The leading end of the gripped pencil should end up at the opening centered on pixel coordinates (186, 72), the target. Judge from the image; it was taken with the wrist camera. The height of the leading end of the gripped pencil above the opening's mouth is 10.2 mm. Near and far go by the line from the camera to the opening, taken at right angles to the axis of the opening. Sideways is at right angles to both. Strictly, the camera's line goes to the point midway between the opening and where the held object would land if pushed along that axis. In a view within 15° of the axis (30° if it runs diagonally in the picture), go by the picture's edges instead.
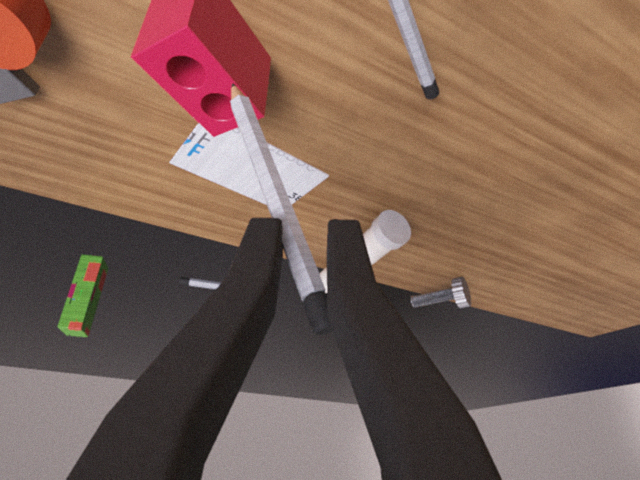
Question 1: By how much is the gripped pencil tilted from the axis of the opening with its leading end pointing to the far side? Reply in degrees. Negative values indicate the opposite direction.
9
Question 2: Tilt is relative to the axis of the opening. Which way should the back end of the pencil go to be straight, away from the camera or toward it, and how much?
Away from the camera, 9 degrees.
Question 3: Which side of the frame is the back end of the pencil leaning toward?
Right
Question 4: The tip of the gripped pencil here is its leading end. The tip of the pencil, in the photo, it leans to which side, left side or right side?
left
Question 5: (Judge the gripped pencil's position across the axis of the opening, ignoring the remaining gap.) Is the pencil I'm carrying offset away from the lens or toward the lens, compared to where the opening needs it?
It's offset toward the lens.
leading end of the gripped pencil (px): [232, 84]
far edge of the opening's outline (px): [184, 87]
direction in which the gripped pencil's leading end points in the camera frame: [-0.34, -0.81, 0.48]
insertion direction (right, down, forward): [0.02, -0.87, 0.50]
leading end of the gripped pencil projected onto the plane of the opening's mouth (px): [235, 65]
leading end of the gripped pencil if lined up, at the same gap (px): [181, 91]
